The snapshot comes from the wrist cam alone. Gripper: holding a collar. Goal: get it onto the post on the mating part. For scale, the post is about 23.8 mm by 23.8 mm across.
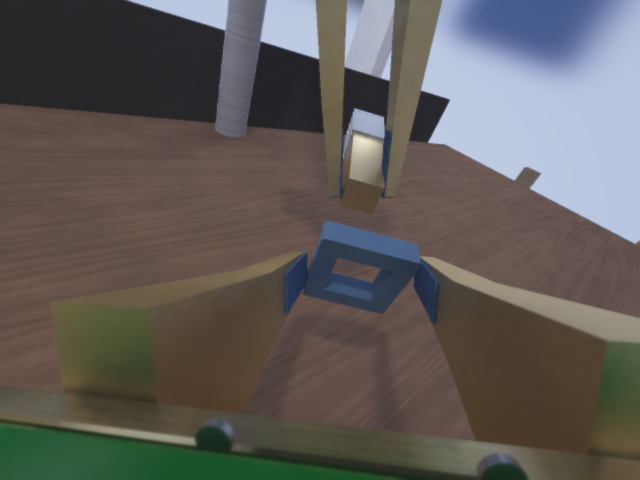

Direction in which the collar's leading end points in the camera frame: [0.13, -0.71, 0.69]
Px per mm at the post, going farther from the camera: 1.2

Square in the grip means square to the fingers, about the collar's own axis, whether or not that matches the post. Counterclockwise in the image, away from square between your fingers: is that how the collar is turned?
No

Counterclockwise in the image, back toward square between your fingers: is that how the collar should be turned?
Yes
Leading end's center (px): (357, 262)
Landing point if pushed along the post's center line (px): (360, 199)
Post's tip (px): (360, 197)
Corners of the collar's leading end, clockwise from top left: (325, 219), (420, 244), (382, 296), (305, 276)
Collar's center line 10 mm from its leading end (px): (356, 277)

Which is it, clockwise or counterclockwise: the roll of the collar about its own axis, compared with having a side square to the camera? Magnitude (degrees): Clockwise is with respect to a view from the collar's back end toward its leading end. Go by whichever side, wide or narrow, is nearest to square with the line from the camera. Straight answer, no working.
Clockwise, 16.6°
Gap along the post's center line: 56 mm
